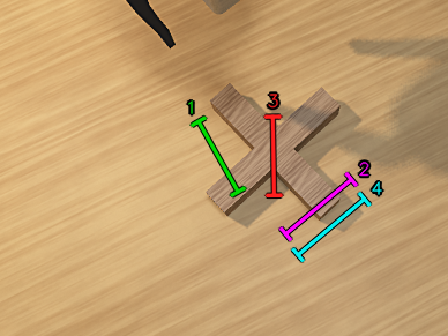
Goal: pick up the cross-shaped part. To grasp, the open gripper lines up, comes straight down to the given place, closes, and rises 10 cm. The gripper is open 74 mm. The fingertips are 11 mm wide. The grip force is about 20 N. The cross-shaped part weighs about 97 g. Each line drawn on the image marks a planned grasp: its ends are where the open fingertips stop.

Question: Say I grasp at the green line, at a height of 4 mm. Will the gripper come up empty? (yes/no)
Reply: yes
